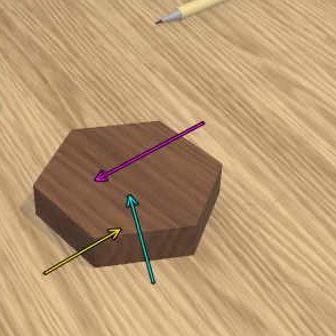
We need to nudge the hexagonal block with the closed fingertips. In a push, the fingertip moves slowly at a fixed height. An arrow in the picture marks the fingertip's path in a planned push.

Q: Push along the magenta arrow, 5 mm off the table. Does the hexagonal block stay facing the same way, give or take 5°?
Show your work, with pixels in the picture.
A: The push goes from [202, 123] to [96, 179].
In the picture, it goes mostly left.
The center of mass is at [129, 188]. Projected to the push's height, it's at [129, 194].
The push's line passes above the center of mass.
Pushing left, above the center of mass, turns it counterclockwise.
Answer: No.
